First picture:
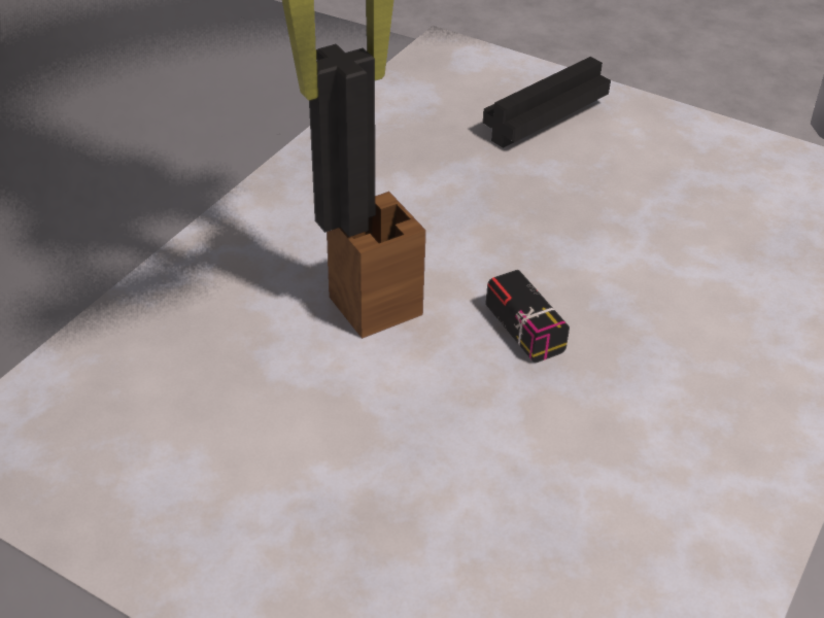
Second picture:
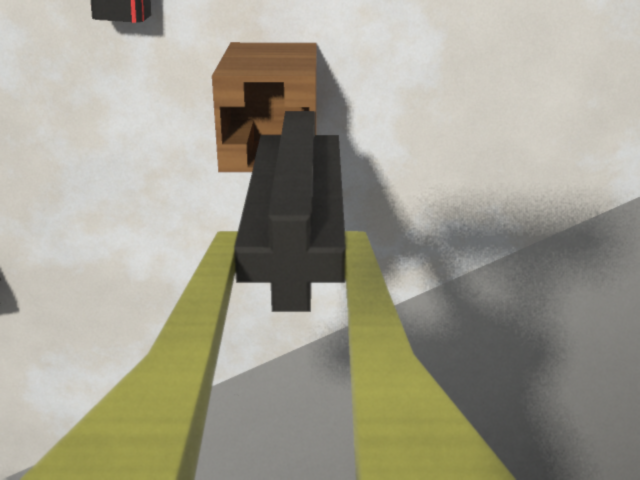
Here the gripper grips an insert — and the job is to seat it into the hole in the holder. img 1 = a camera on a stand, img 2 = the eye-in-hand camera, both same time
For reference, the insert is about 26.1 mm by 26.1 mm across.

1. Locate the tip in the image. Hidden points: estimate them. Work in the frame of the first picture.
(345, 219)

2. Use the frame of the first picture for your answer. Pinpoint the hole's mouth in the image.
(375, 221)

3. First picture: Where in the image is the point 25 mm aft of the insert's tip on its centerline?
(344, 175)

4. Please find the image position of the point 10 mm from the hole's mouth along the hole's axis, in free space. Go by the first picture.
(375, 203)

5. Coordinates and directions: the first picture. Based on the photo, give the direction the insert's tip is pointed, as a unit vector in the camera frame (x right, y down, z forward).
[-0.02, 0.74, 0.68]

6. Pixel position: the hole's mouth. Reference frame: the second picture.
(265, 125)

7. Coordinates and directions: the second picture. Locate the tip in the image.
(300, 147)

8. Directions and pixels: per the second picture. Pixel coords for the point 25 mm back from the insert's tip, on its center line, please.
(297, 175)

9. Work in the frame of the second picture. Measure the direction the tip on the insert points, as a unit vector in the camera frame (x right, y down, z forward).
[0.00, -0.45, 0.89]

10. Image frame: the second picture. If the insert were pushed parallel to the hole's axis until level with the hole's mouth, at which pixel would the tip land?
(300, 147)

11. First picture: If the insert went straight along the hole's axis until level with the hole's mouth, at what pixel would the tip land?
(345, 220)

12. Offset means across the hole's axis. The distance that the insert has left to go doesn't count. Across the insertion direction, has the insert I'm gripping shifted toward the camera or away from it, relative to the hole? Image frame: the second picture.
It has shifted away from the camera.

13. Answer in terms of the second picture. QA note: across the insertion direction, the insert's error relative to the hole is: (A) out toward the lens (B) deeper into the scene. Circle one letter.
B

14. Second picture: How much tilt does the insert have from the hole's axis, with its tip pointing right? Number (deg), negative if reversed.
0.0

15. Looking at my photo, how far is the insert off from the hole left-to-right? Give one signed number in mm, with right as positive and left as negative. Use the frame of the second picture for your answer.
+12.7 mm

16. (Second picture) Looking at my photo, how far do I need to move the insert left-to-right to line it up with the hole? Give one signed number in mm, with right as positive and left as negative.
-12.7 mm
